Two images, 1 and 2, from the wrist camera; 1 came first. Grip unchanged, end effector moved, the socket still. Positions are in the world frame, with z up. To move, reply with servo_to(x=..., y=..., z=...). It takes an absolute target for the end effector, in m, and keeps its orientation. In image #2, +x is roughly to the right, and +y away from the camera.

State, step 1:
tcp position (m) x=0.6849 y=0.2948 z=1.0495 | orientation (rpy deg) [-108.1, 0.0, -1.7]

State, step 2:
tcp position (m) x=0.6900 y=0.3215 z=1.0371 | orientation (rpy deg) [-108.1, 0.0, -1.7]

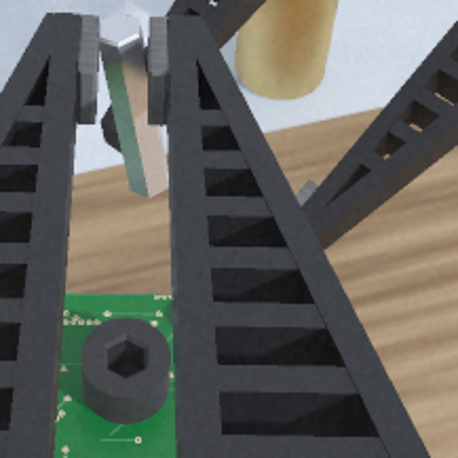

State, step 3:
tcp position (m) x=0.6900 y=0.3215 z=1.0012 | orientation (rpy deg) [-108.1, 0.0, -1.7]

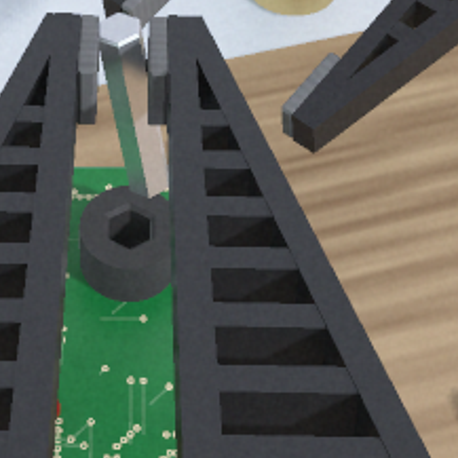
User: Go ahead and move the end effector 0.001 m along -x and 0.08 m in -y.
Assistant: servo_to(x=0.6890, y=0.2415, z=1.0012)
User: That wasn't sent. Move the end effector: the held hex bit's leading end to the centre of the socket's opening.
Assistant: servo_to(x=0.6873, y=0.3200, z=0.9927)
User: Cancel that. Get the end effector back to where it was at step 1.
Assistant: servo_to(x=0.6849, y=0.2948, z=1.0495)
